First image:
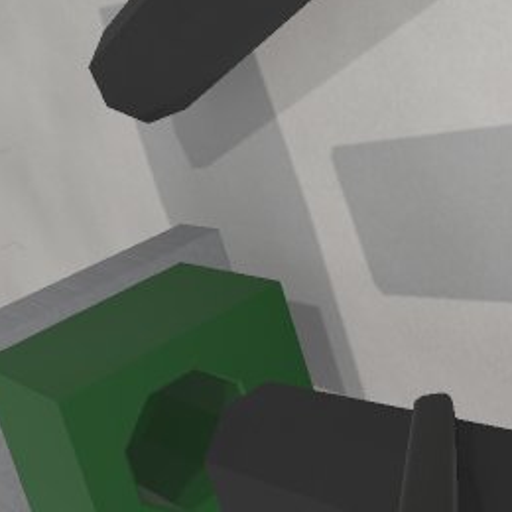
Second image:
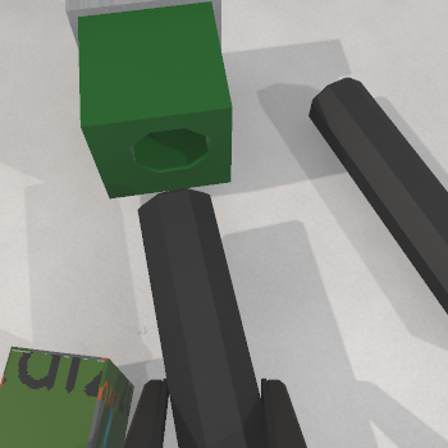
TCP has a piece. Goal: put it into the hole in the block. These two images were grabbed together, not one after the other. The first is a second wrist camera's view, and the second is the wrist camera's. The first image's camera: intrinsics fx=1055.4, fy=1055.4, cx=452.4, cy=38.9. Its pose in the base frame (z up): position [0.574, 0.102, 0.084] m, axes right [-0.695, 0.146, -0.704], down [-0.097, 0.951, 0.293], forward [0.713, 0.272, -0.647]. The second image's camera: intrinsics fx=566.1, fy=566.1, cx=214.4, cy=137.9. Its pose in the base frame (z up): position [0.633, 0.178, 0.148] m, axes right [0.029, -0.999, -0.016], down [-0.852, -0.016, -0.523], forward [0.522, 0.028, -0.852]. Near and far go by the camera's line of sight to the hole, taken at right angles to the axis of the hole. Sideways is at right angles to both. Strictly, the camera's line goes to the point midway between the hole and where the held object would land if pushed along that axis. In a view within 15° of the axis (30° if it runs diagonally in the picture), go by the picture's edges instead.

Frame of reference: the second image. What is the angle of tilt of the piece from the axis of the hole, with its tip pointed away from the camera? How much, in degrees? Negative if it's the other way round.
0
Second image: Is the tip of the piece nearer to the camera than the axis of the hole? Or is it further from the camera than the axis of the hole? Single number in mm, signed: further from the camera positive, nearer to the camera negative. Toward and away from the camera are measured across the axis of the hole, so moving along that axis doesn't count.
4
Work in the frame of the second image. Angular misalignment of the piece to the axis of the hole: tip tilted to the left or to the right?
Left
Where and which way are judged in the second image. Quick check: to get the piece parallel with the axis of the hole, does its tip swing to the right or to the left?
Right
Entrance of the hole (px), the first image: (193, 440)
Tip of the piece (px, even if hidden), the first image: (261, 450)
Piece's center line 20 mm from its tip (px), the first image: (343, 474)
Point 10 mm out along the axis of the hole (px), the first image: (228, 456)
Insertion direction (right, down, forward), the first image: [-0.66, 0.07, 0.75]
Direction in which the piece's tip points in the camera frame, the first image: [-0.64, 0.14, 0.76]
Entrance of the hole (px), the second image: (170, 151)
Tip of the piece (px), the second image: (174, 204)
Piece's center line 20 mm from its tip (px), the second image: (191, 285)
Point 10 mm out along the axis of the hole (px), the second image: (175, 188)
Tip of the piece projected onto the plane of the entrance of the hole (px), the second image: (168, 160)
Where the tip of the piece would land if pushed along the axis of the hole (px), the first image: (218, 431)
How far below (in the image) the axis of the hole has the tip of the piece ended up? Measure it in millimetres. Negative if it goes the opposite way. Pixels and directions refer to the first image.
-2
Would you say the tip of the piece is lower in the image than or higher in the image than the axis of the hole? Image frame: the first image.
Higher
